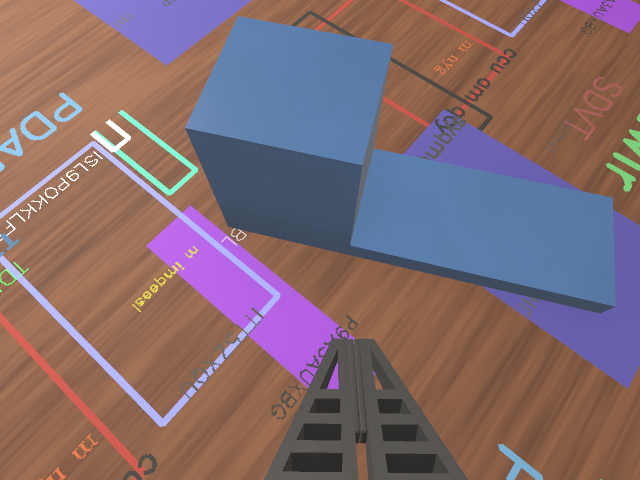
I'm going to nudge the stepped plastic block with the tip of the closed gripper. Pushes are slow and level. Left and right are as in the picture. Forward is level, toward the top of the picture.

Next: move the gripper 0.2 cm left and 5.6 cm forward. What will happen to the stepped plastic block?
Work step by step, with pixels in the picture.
The push goes from (352, 344) to (342, 188).
In the picture, it goes mostly up.
The center of mass is at (343, 167).
The push's line passes through the center of mass.
Pushing up, through the center of mass, slides it with almost no turn.
Answer: It slides along with almost no turn.
